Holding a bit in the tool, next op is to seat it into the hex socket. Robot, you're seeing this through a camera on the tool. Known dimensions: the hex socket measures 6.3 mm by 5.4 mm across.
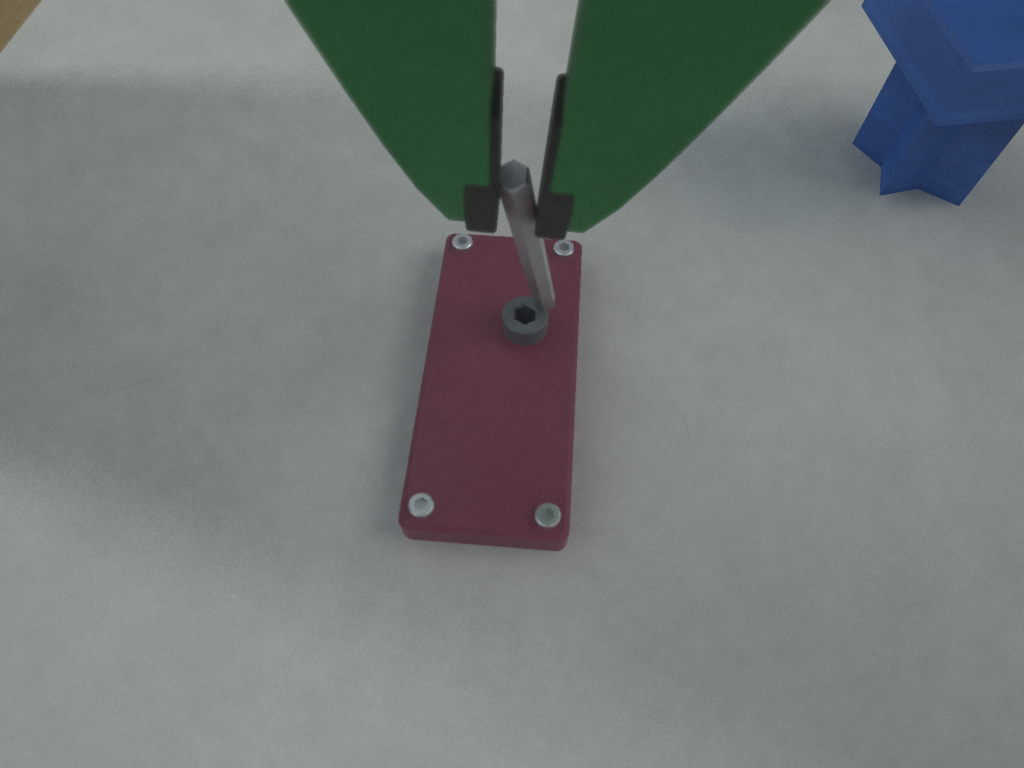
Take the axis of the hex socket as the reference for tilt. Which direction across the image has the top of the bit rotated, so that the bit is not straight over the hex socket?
Left

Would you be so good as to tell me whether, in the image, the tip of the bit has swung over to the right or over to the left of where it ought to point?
It has swung 5.4° over to the right.

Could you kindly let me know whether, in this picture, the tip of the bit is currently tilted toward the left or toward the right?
The tip is tilted toward the right.

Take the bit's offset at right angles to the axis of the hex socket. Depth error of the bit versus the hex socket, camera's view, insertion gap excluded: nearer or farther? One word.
farther

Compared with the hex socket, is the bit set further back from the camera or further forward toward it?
Further back

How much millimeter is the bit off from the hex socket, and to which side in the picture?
5.3 mm to the right

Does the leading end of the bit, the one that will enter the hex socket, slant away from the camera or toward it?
away
